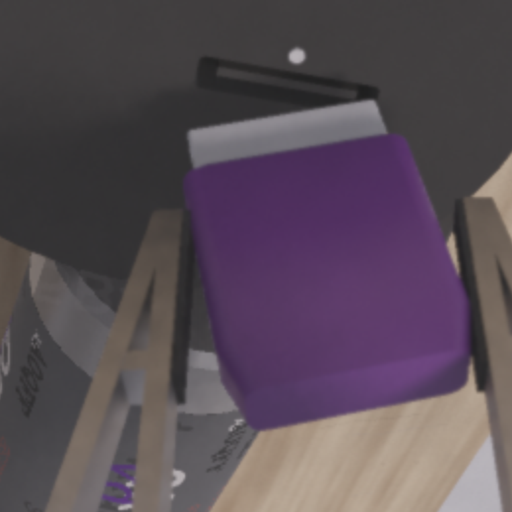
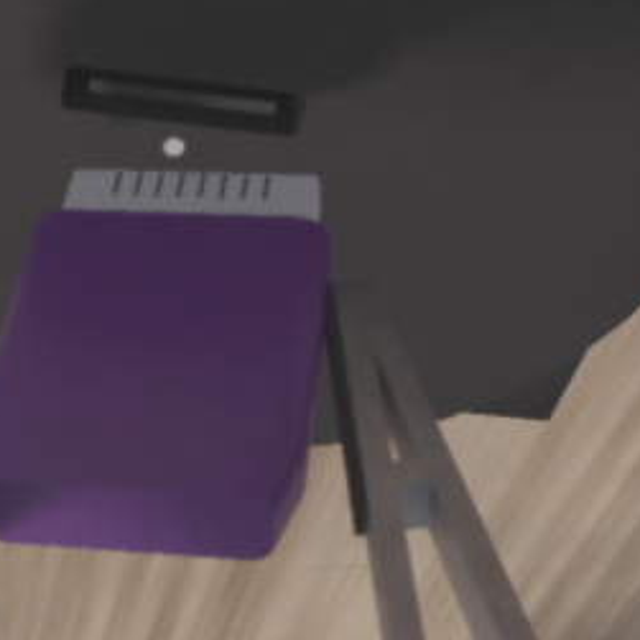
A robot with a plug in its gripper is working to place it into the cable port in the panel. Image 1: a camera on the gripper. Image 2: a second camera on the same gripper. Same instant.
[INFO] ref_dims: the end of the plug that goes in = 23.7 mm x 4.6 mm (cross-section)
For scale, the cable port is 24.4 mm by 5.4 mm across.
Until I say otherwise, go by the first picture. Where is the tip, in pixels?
[282, 127]

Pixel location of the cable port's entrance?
[287, 87]

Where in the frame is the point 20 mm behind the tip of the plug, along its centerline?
[316, 243]

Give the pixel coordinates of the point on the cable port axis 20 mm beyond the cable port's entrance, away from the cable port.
[288, 191]

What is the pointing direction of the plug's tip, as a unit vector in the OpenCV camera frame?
[-0.21, -0.73, 0.65]

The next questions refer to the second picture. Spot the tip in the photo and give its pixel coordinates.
[196, 190]

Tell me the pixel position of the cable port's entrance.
[183, 102]

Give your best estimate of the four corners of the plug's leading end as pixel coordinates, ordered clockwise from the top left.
[73, 167], [319, 174], [320, 212], [79, 205]

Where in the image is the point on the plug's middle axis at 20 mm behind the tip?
[164, 334]

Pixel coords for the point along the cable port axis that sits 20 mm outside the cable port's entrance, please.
[193, 236]

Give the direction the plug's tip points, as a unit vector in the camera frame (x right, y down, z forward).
[0.16, -0.71, 0.69]

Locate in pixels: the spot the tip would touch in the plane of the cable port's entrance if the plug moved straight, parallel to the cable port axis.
[191, 120]

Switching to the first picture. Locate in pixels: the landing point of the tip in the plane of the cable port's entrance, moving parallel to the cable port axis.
[282, 73]

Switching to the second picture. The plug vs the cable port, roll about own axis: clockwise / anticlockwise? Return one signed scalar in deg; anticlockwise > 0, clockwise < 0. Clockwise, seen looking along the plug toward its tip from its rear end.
+16

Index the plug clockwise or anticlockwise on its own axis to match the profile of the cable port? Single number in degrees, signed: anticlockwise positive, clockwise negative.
-16

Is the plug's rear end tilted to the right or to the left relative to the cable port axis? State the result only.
Left

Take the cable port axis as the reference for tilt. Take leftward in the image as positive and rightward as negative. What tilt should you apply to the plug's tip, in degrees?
11°

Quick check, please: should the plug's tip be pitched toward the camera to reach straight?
Yes

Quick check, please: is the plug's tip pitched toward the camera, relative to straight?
No

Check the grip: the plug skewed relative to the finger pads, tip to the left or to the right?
Right

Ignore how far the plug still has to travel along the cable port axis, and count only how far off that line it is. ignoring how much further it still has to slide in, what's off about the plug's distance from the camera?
it's too far

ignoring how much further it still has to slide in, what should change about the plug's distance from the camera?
make it closer

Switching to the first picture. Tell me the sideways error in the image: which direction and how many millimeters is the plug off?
Left, 0.7 mm

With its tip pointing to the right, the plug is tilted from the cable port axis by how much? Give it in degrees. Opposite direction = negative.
-11

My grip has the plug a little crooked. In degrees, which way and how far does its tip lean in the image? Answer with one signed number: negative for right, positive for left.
11°
